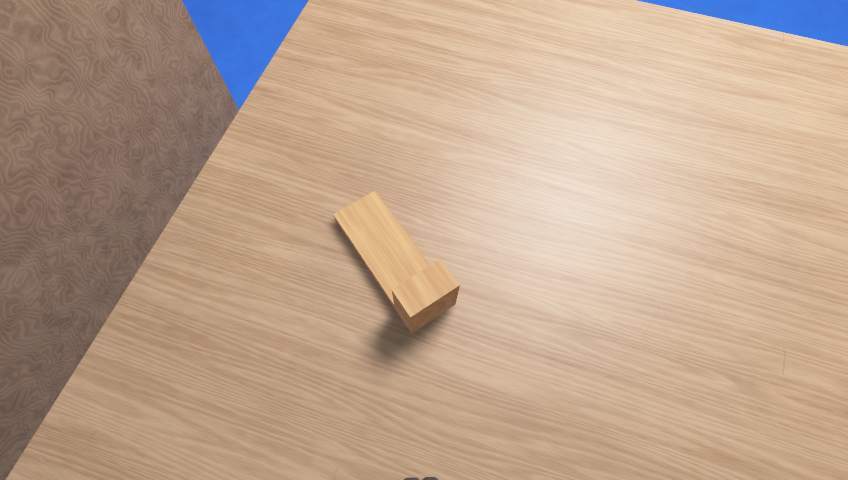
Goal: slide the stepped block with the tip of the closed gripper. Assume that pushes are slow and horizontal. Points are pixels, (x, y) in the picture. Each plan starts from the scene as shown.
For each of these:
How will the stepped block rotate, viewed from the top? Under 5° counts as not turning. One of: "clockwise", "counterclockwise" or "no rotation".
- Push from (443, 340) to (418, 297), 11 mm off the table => no rotation
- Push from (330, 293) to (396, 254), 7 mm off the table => clockwise
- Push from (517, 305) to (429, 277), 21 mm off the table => clockwise
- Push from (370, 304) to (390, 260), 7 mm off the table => clockwise
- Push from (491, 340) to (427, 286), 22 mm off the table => no rotation
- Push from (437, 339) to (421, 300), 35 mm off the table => no rotation
